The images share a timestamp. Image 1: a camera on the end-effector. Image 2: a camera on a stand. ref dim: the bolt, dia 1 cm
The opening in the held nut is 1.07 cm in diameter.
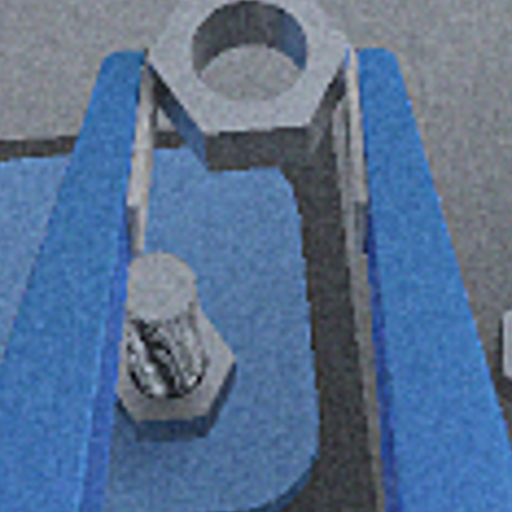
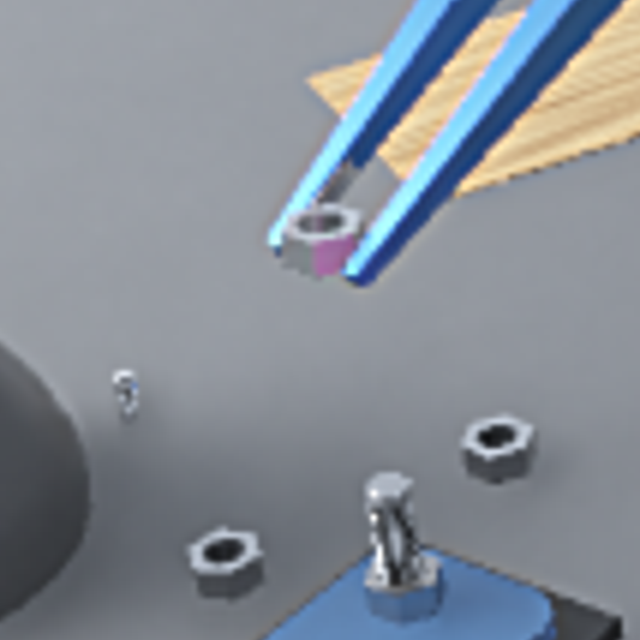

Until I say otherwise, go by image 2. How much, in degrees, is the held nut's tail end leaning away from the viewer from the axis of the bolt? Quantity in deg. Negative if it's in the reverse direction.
+2
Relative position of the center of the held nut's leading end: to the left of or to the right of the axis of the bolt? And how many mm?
left, 4.4 mm
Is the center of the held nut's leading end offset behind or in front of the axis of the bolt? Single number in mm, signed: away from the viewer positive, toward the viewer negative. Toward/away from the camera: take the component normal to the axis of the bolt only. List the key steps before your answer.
Image 2: bottom at (325,258), bolt at (386,484)
Image 1: bottom at (251,94), bolt at (156,285)
Let g be the gap along the axis, d the offset away from image 2's camera, and s the offset to the right in image 2
s ≈ -4.4 mm
In image 2 it looks 49.6 mm out along the axis: 0.83 g + 0.55 d = 49.6
In image 1 it looks 16.5 mm out along the axis: 0.43 g - 0.68 d - 0.59 s = 16.5
Solving: g = 51.7 mm, d = 12.2 mm
Final answer: +12.2
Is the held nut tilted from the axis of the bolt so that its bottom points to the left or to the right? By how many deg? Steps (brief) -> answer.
Bottom at (325,258)
10 mm back along its center line: (320,216)
If it were straight, that would be at (317,217)
The difference has a component of 3.2 px to the right
At about 4.73 px/mm, that's 3.2 / 4.73 = 0.7 mm
Its tail end leans asin(0.7 / 10) = 4° that way, so its bottom points to the left
Final answer: left, 4 deg
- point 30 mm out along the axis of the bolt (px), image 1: (139,165)
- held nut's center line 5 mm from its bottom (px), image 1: (250,69)
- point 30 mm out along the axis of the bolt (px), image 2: (365,369)
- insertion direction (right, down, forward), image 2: [0.12, 0.79, 0.61]
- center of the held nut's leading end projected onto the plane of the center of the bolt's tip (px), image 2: (361,457)
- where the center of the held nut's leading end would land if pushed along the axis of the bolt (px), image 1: (256,318)
